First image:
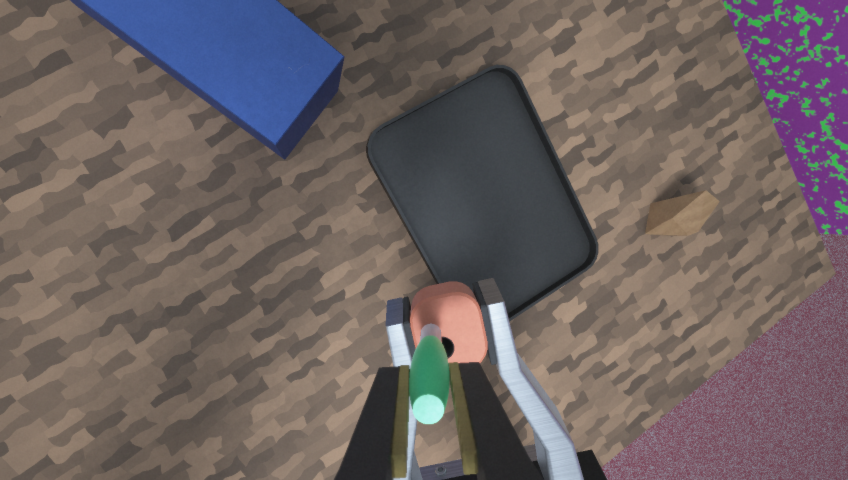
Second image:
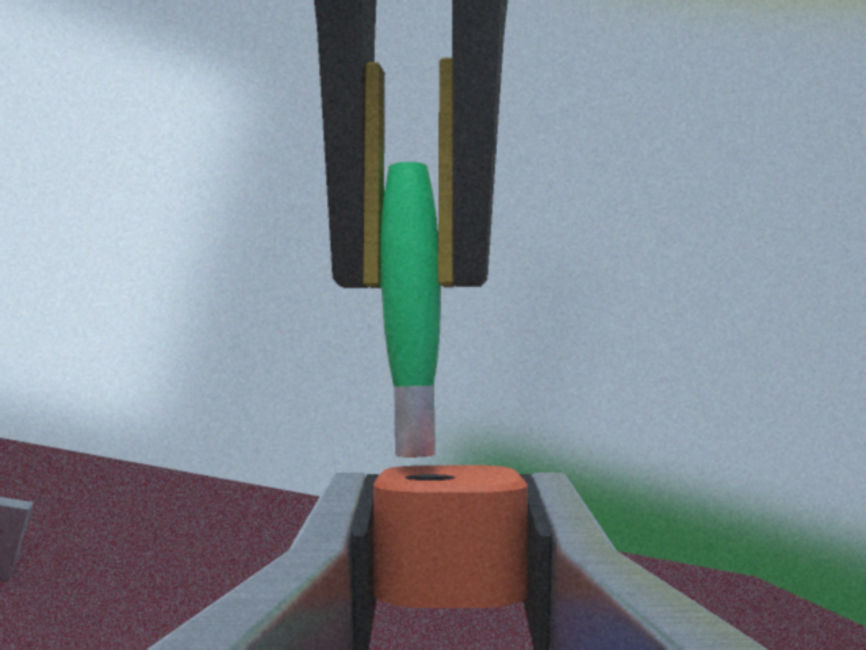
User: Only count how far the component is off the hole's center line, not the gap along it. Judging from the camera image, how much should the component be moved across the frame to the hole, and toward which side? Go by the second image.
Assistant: 2.2 mm toward the right
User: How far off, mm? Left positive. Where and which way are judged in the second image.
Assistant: 2.2 mm
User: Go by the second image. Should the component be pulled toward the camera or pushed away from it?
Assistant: pulled
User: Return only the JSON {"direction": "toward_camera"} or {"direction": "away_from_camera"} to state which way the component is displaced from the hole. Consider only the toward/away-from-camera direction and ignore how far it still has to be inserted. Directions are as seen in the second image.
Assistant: {"direction": "away_from_camera"}
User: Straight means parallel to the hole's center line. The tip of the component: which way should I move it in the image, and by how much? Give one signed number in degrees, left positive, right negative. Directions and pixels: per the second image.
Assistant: 2°
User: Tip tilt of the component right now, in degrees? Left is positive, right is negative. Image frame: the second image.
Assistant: -2°
